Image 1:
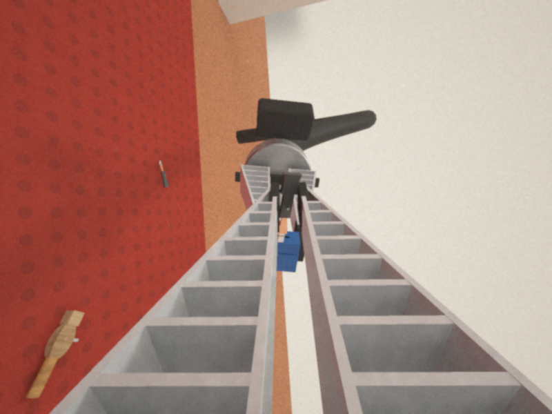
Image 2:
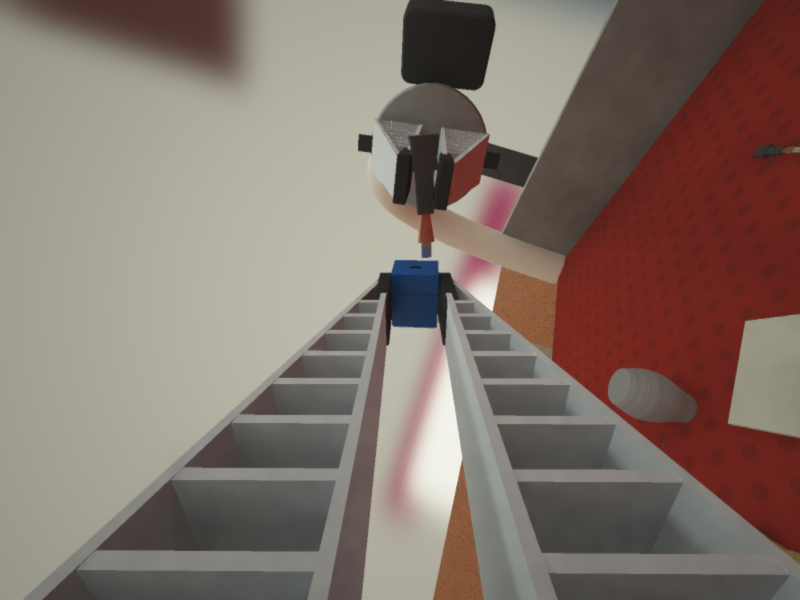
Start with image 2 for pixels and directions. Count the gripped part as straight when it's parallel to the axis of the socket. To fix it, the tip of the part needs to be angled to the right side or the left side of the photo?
It needs to be angled to the left side.
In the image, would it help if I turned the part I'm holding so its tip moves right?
No
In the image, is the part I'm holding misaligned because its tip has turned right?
Yes
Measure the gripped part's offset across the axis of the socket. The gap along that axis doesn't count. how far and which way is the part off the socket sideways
4.3 mm right
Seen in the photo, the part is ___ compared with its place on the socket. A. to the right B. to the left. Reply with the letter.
A
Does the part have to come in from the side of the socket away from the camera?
Yes
